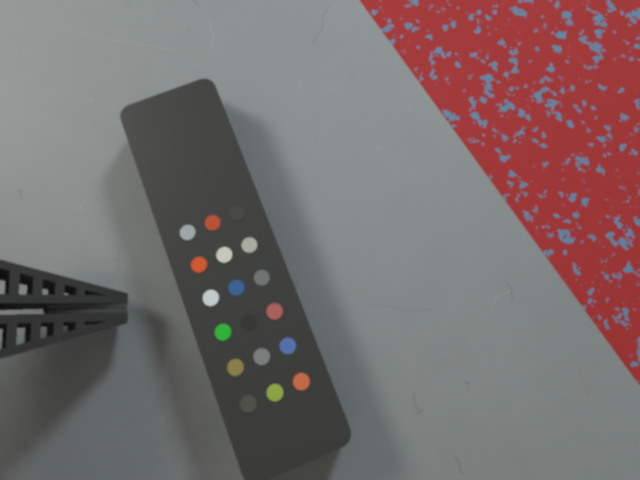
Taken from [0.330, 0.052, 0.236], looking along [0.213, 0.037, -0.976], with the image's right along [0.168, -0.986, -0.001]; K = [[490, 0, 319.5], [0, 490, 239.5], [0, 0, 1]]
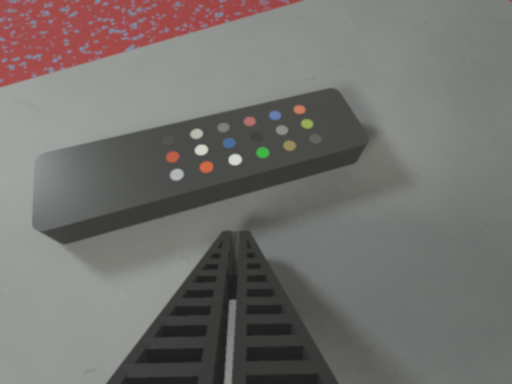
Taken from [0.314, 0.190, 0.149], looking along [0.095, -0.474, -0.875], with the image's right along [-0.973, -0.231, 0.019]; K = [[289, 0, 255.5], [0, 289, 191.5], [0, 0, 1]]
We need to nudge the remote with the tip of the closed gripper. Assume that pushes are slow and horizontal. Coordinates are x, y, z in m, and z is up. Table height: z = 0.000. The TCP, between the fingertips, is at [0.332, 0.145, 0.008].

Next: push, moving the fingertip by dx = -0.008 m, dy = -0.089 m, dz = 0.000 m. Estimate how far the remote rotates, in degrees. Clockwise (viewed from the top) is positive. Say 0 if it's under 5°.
-25

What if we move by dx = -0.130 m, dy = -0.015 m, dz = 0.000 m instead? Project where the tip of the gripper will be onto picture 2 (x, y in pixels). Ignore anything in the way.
[498, 273]
